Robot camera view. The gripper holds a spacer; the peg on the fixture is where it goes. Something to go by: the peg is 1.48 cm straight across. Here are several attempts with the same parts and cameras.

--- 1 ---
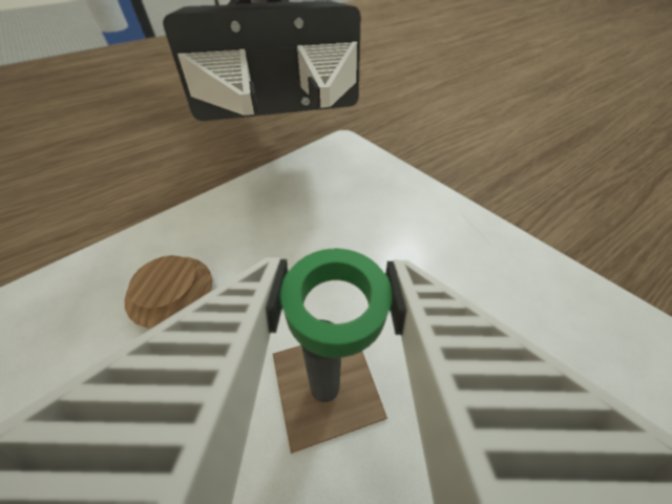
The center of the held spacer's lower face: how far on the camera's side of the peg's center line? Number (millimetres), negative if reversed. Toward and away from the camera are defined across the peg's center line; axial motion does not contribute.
3.5
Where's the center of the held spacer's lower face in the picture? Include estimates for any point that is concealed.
(336, 307)
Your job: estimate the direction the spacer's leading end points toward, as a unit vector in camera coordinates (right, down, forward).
[-0.01, 0.63, 0.78]

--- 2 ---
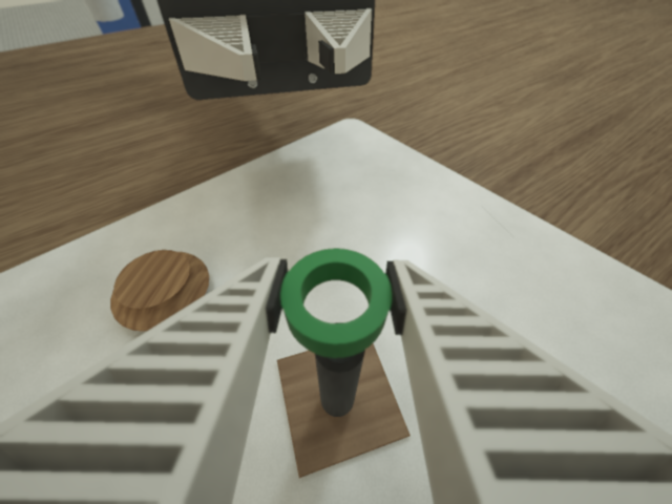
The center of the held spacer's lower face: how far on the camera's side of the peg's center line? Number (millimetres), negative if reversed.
-6.2
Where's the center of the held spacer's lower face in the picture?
(336, 307)
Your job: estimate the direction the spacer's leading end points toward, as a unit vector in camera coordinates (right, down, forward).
[-0.01, 0.63, 0.78]

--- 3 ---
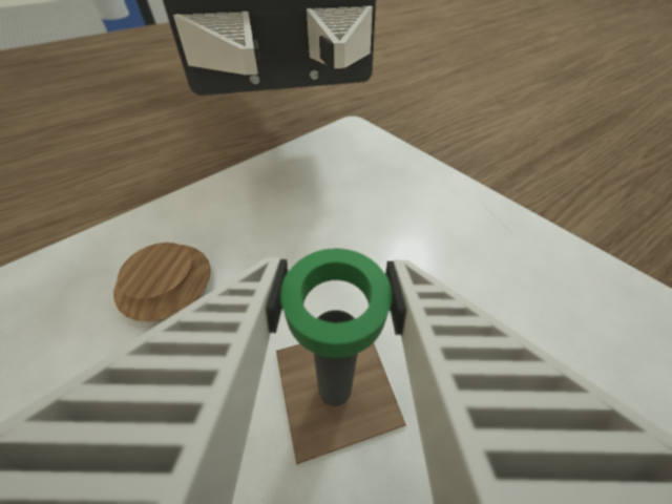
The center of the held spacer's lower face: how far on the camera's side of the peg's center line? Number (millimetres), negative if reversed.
-2.2
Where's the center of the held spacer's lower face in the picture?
(336, 307)
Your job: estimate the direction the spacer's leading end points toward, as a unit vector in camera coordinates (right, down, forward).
[-0.01, 0.63, 0.78]

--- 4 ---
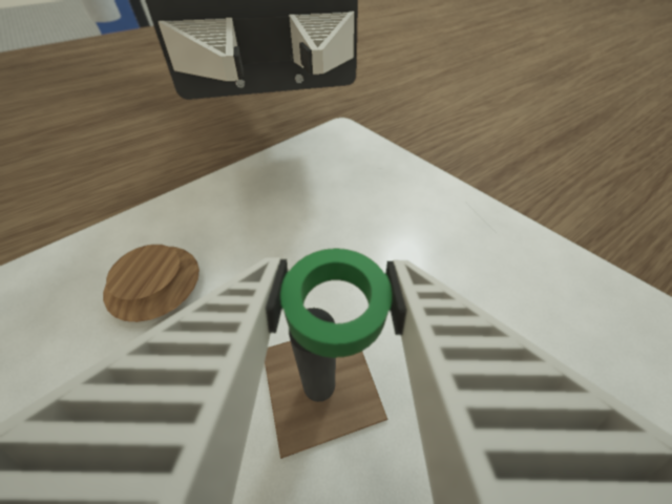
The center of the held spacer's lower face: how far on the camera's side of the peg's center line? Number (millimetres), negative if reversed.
0.7
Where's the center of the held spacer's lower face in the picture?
(336, 307)
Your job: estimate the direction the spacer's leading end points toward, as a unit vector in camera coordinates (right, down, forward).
[-0.01, 0.63, 0.78]

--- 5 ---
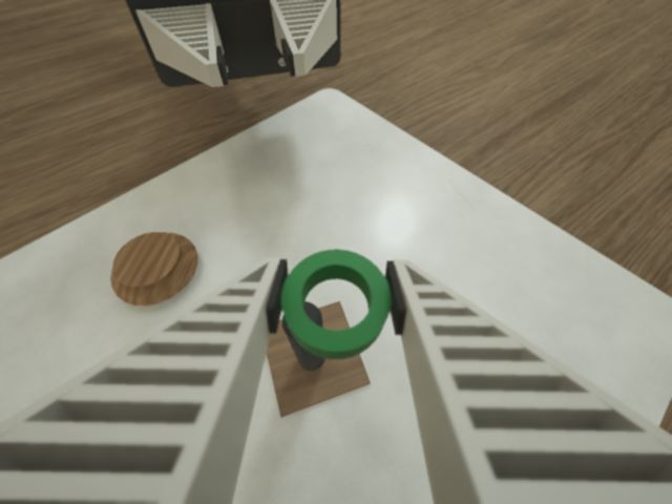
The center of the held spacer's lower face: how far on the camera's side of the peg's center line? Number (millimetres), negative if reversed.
7.6
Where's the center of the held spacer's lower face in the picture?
(335, 308)
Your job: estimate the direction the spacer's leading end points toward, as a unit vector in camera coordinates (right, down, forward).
[-0.01, 0.52, 0.86]

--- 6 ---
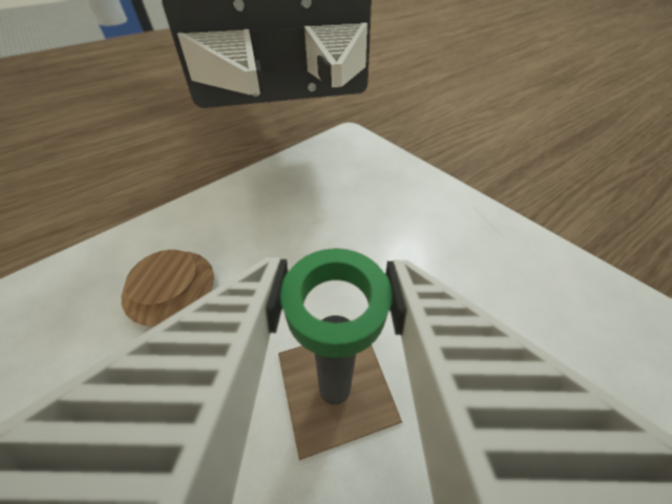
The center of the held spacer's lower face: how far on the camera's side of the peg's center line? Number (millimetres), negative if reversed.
0.0
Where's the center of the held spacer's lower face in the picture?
(336, 307)
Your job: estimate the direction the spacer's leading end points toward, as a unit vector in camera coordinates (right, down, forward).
[-0.01, 0.63, 0.78]

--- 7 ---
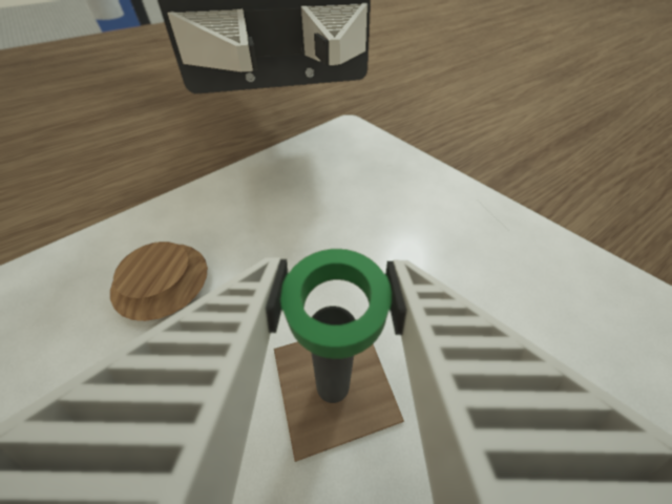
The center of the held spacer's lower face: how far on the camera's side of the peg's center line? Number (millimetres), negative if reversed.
-1.3
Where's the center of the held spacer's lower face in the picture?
(336, 308)
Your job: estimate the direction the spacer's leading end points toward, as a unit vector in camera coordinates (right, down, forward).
[0.03, 0.59, 0.80]

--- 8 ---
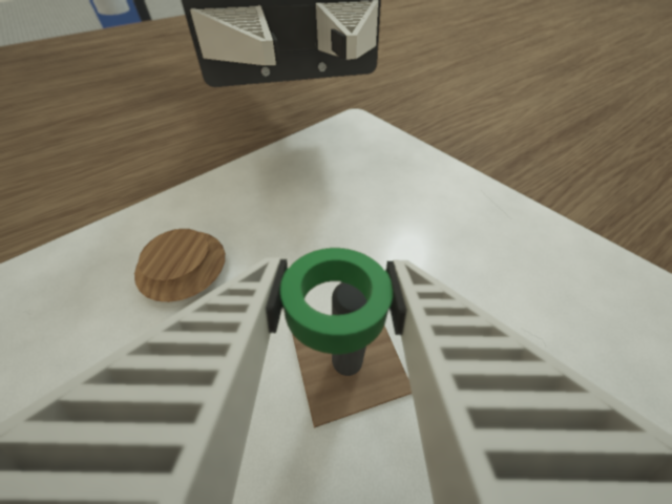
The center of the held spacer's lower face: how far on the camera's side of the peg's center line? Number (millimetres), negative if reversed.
11.0
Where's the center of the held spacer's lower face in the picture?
(335, 306)
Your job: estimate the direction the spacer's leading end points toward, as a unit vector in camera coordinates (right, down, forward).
[-0.03, 0.72, 0.69]
